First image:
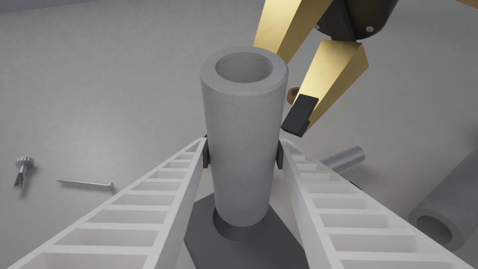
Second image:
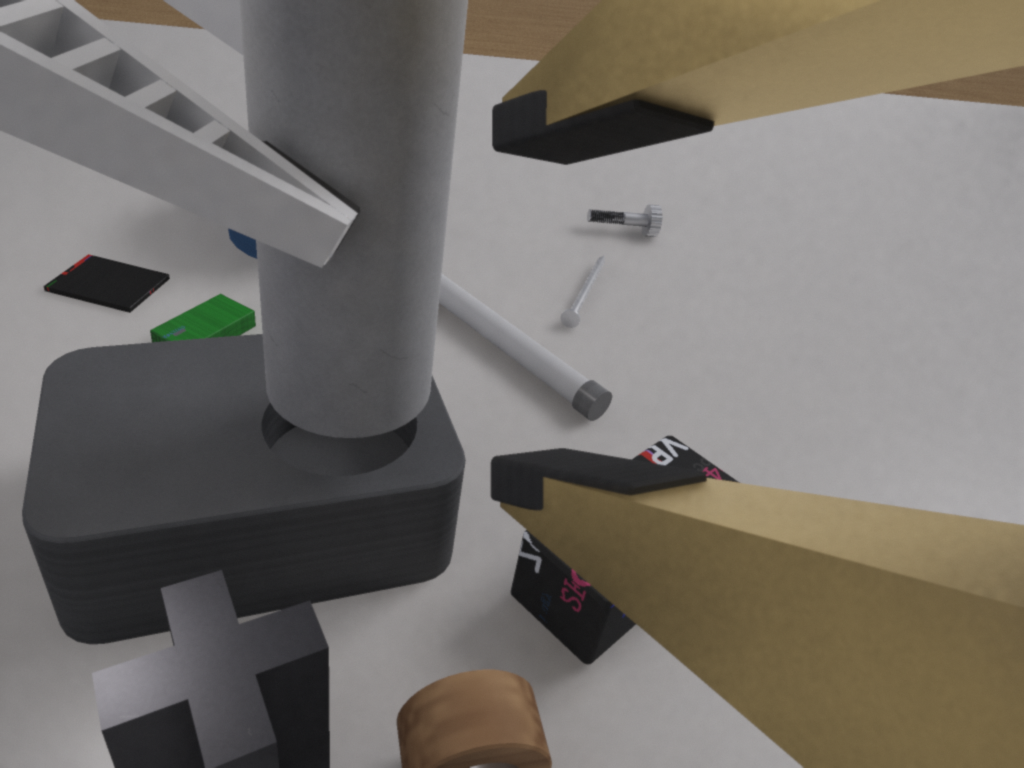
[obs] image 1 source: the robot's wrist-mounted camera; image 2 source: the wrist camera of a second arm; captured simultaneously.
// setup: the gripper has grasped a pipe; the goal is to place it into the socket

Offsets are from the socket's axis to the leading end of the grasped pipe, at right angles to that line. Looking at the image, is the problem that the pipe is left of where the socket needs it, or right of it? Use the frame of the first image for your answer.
It's right of it.
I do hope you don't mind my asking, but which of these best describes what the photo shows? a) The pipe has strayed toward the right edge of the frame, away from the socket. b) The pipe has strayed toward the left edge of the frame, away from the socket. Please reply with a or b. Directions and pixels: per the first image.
a
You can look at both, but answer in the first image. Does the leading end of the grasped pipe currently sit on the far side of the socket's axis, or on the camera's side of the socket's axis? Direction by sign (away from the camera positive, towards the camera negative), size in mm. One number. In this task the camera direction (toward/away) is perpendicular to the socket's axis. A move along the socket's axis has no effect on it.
3
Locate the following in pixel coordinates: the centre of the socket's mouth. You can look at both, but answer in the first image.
(238, 216)
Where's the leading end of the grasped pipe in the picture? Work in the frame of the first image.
(241, 201)
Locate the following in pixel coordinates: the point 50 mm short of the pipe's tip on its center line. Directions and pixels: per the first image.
(242, 153)
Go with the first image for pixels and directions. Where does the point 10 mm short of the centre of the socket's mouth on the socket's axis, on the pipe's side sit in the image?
(238, 208)
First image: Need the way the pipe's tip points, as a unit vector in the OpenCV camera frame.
[0.01, 0.70, 0.71]
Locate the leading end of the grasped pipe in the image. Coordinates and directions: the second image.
(350, 383)
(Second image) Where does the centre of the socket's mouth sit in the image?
(341, 421)
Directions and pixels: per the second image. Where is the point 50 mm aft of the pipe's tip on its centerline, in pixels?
(353, 173)
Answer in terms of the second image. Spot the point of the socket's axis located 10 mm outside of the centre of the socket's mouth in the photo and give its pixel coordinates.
(341, 389)
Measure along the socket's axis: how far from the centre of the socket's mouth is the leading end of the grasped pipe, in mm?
15 mm
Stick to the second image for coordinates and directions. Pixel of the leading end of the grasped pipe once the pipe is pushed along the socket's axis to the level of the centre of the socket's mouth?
(349, 431)
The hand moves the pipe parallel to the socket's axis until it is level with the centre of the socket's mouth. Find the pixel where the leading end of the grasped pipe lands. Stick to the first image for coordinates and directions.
(241, 212)
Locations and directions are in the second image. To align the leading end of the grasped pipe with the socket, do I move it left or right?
left
